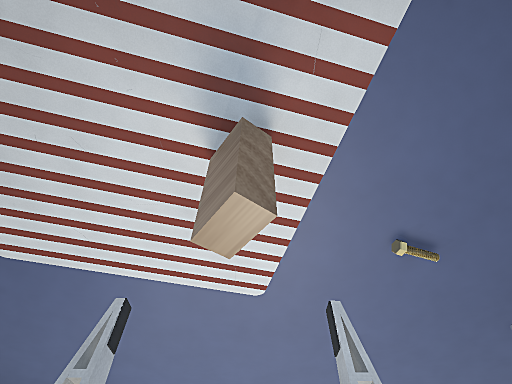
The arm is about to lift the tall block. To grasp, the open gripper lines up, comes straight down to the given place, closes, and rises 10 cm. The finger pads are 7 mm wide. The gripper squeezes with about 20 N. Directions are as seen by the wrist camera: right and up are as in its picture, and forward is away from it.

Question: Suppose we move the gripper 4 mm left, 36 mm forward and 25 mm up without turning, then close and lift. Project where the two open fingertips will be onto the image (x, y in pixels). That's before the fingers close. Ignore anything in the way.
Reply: (151, 227) and (301, 229)

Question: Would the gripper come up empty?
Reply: No

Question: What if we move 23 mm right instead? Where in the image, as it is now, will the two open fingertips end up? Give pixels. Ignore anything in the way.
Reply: (188, 303) and (385, 305)

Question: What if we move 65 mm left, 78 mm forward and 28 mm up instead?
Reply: (83, 216) and (201, 217)
